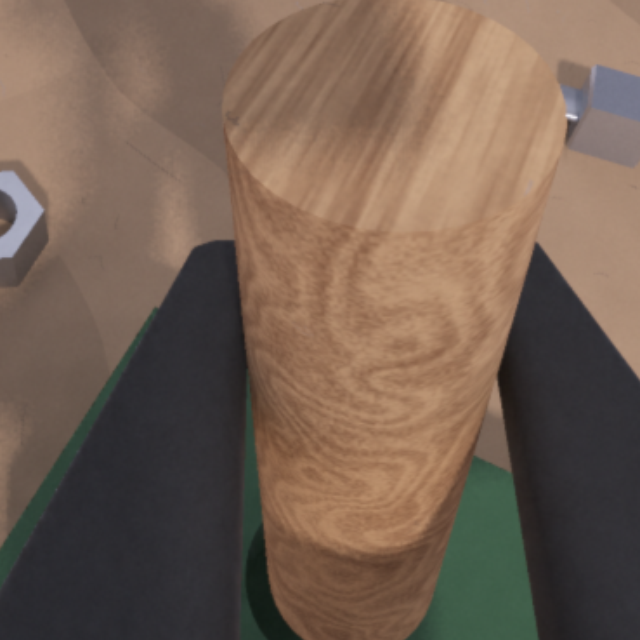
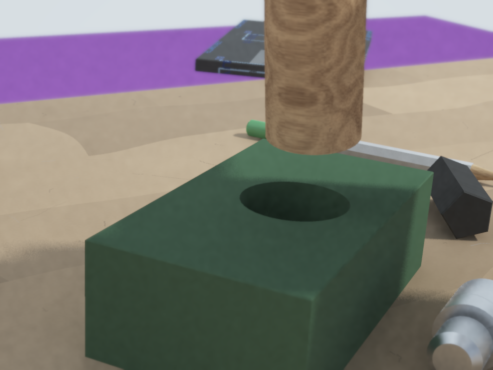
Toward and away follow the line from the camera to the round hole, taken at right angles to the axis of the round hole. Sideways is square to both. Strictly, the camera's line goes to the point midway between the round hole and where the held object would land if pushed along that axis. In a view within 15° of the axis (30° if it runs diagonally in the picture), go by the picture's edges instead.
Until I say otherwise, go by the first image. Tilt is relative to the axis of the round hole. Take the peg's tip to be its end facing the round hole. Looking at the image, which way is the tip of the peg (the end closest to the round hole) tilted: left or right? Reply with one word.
right
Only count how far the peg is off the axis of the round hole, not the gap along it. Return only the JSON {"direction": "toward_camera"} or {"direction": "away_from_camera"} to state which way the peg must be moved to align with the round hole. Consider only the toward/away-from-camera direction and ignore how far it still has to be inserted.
{"direction": "away_from_camera"}
